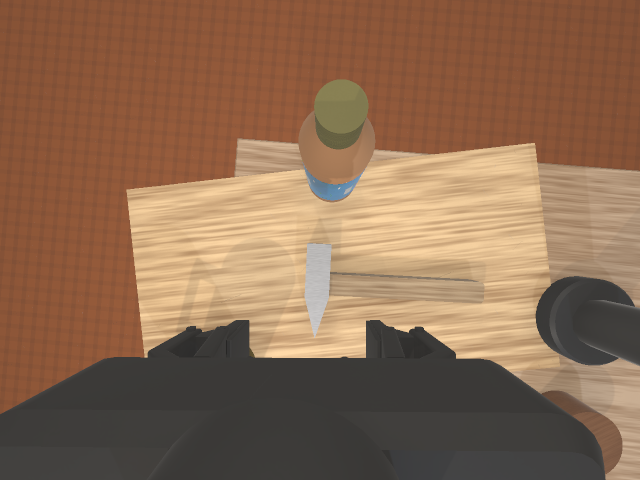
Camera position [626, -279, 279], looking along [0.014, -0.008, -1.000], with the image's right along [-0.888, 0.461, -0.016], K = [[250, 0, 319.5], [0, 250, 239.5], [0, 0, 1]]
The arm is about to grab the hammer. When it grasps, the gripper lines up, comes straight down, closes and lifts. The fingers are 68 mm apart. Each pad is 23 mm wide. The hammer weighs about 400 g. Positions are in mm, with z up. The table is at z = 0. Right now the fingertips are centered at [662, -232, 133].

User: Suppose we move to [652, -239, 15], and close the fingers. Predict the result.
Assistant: A finger hits the hammer on the way in.

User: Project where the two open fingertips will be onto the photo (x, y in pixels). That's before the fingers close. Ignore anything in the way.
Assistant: [288, 285] and [352, 285]
